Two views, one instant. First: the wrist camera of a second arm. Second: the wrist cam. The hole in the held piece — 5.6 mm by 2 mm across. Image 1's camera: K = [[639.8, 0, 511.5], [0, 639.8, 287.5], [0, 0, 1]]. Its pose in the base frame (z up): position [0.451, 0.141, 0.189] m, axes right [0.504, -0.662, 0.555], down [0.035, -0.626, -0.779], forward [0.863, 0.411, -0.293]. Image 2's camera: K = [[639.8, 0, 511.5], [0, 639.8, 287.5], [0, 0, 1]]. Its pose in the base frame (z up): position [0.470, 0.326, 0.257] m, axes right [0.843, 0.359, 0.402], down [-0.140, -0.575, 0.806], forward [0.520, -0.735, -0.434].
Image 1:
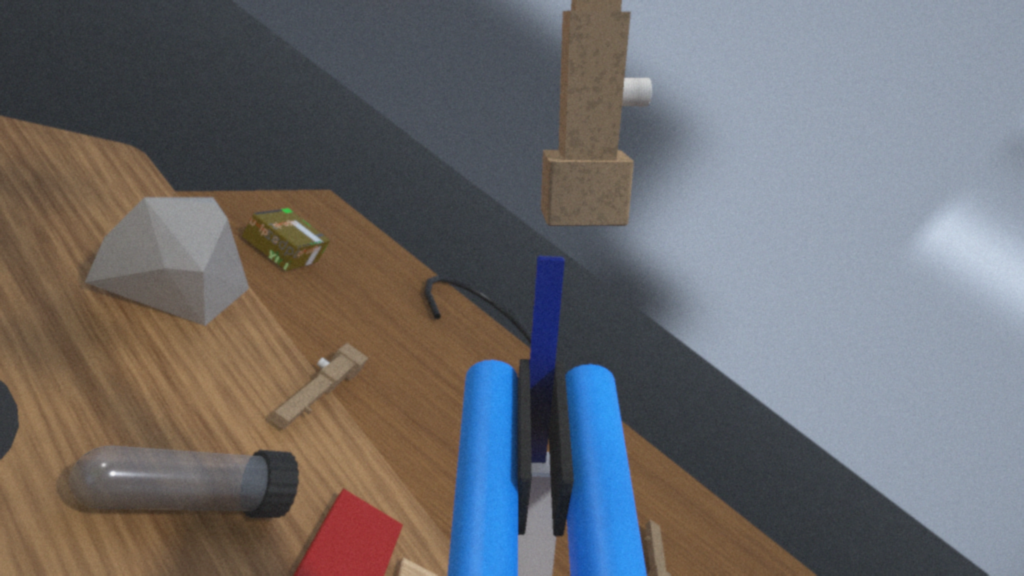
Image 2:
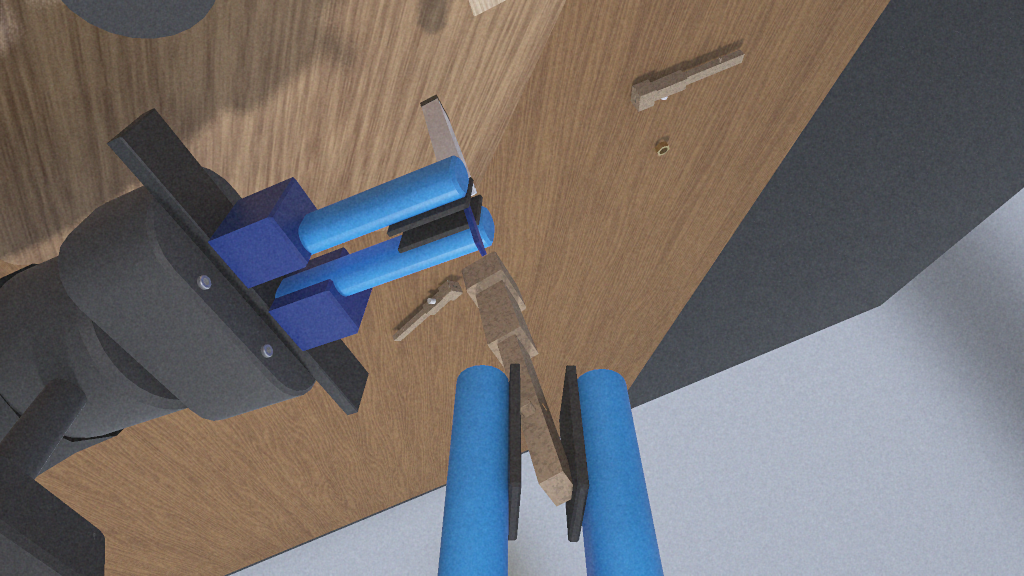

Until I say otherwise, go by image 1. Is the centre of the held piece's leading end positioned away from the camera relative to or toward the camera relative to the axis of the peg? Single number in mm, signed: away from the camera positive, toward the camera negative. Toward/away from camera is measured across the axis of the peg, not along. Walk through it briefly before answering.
Image 1: leading end at (582, 217), peg at (551, 256)
Image 2: leading end at (490, 278), peg at (481, 249)
Let g be the gap along the axis, d the offset away from image 1's camera, and s the offset to the right in image 1
s ≈ 5.3 mm
In image 1 it looks 7.8 mm out along the axis: 0.94 g + 0.34 d - 0.01 s = 7.8
In image 2 it looks -0.2 mm across the axis (right is positive): 1.0 d + 0.06 s = -0.2
Solving: g = 8.5 mm, d = -0.5 mm
So: -0.5
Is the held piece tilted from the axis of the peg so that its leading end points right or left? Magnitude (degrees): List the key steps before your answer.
Leading end at (582, 217)
30 mm back along its center line: (593, 46)
If it were straight, that would be at (600, 46)
The difference has a component of 6.9 px left
At about 5.94 px/mm, that's 6.9 / 5.94 = 1.2 mm
Its tail end leans asin(1.2 / 30) = 2° that way, so its leading end points right
So: 2 degrees right
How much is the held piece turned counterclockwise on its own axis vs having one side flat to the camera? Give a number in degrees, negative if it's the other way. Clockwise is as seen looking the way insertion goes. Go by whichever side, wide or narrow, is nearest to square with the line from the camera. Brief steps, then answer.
Across its leading end, its midline runs from (543, 217) to (622, 217)
Square to the camera, that would run from (543, 215) to (623, 219)
So it's rolled about 11° counterclockwise
So: 11
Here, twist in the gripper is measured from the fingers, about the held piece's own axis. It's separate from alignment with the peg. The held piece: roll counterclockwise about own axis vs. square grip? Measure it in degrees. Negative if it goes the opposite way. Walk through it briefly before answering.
Across its leading end, its midline runs from (543, 217) to (622, 217)
Square in the fingers, that would run from (546, 212) to (621, 223)
So it's rolled about 31° counterclockwise
So: 31
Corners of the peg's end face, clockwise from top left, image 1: (537, 254), (564, 256), (564, 259), (537, 257)
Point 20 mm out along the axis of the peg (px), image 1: (559, 153)
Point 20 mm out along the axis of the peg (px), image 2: (492, 284)
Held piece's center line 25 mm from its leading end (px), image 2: (505, 325)
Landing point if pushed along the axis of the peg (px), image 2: (485, 264)
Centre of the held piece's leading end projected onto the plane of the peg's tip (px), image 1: (578, 260)
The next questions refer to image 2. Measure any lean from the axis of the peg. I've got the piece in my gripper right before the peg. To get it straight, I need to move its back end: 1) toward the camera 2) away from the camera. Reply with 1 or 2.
2
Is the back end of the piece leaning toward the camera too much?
Yes
